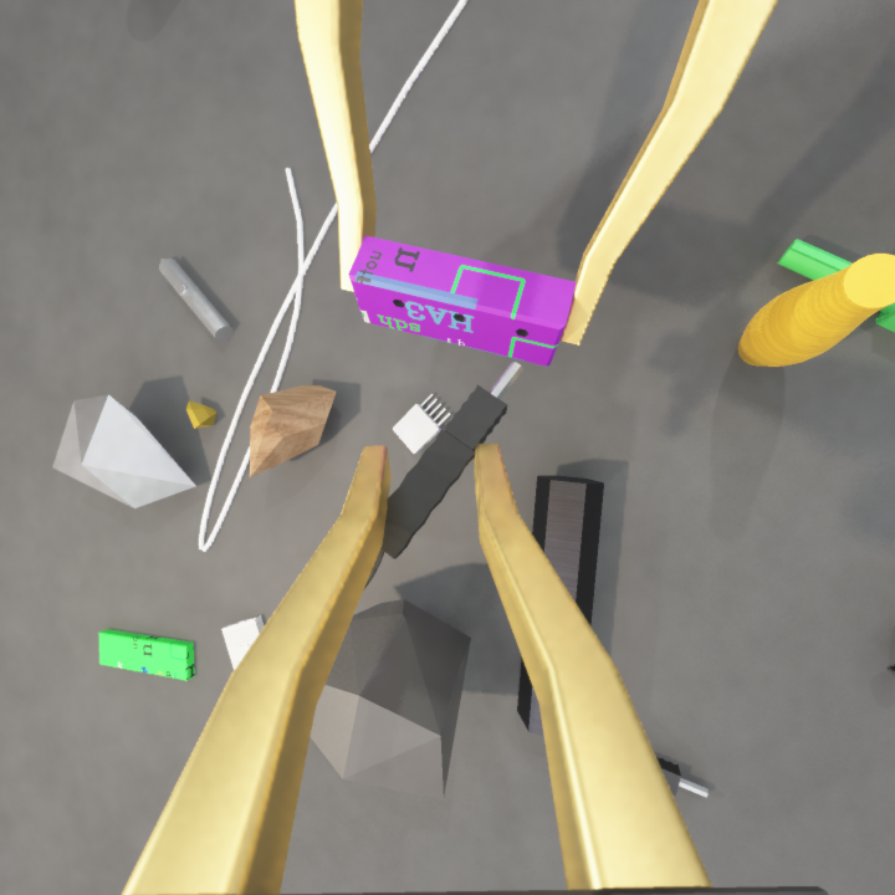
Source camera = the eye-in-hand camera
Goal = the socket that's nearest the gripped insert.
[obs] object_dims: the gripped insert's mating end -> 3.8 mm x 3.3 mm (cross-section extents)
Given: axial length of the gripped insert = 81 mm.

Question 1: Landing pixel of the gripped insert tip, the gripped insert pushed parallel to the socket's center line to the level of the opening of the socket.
[528, 328]
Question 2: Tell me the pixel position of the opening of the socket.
[522, 332]
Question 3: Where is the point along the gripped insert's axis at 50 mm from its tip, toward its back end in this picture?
[406, 511]
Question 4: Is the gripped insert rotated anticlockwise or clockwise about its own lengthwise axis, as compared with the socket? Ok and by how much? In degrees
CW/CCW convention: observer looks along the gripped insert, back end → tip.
Hard to tell from this view: probably between 34° clockwise and 5° anticlockwise. A closer look or another angle would help.
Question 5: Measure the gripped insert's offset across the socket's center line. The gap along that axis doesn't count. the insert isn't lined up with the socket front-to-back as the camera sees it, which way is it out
forward, toward the camera
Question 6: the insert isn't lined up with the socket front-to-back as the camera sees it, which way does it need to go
back, away from the camera
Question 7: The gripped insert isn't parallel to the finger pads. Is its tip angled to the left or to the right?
right
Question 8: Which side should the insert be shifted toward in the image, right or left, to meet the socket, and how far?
Left, 1.4 mm
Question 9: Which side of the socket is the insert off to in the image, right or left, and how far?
Right, 1.4 mm
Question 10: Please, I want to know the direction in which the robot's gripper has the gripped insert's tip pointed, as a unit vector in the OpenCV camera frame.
[0.60, -0.78, 0.15]
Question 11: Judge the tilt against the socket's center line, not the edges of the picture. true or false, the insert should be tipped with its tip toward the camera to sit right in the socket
false
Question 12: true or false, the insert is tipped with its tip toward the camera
true
